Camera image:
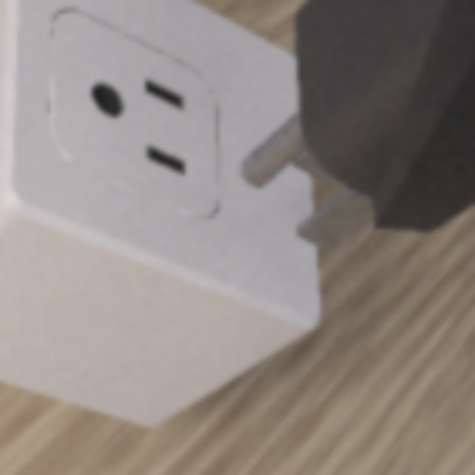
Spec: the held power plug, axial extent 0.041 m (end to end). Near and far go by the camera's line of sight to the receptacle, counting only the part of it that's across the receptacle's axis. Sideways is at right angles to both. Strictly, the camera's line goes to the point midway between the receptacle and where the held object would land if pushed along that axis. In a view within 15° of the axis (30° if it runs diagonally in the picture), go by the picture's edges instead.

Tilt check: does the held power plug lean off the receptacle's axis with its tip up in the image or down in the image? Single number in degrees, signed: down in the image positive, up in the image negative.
1

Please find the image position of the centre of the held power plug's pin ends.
(281, 192)

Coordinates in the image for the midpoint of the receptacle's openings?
(138, 114)

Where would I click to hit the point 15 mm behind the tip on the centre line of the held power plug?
(363, 124)

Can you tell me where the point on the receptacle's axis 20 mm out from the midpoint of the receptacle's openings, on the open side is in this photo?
(225, 24)

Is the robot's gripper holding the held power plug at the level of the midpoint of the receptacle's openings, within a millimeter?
no

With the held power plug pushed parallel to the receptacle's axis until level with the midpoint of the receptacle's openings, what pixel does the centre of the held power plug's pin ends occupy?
(212, 247)
